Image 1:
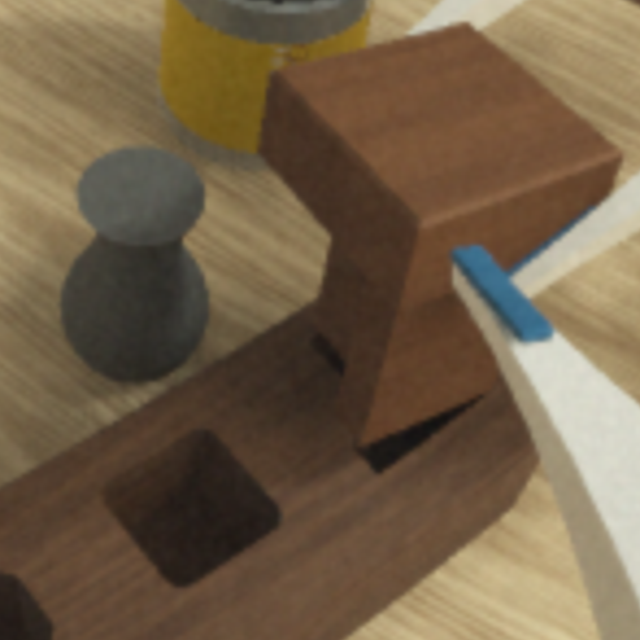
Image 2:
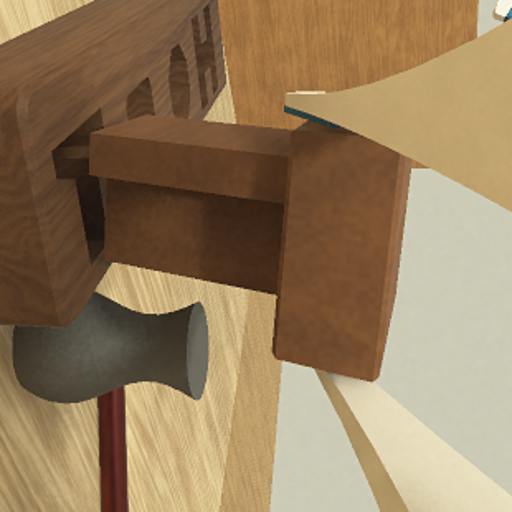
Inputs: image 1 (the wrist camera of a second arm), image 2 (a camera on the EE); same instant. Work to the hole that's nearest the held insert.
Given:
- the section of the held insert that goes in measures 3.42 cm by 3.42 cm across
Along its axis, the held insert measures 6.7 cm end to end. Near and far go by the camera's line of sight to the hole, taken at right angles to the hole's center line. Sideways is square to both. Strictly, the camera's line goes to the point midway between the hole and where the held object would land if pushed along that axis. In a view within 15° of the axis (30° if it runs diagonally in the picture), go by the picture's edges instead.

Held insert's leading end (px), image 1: (382, 363)
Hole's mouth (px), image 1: (384, 376)
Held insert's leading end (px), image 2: (118, 188)
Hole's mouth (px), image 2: (89, 192)
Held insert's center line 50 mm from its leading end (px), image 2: (318, 219)
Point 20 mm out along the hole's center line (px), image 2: (164, 190)
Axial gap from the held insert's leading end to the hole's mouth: 7.1 mm
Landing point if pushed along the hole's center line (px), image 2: (92, 189)
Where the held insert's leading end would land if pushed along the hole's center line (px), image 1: (376, 381)
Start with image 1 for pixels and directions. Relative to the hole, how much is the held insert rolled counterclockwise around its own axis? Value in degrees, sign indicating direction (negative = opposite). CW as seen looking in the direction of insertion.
-10.0
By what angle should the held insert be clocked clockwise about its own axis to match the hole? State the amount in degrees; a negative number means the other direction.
-10.0
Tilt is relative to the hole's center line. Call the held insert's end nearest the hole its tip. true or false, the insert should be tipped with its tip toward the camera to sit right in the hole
false
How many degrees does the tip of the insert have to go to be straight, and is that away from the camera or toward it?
10.0°, away from the camera
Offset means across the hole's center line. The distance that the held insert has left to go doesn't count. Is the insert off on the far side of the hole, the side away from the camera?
No
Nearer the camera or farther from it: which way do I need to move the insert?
Farther from it.
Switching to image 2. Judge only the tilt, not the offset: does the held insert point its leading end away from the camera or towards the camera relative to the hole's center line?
Away
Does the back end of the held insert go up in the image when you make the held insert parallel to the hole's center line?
Yes
